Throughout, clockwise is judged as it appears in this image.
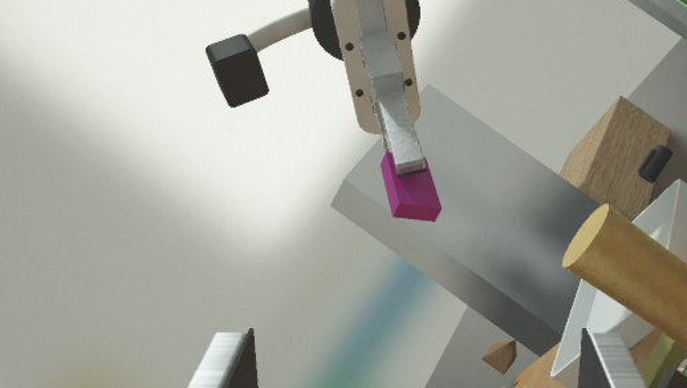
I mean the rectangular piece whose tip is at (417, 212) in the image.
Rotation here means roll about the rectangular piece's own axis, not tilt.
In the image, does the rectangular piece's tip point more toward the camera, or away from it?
toward
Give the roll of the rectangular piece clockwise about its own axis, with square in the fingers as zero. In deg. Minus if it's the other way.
28
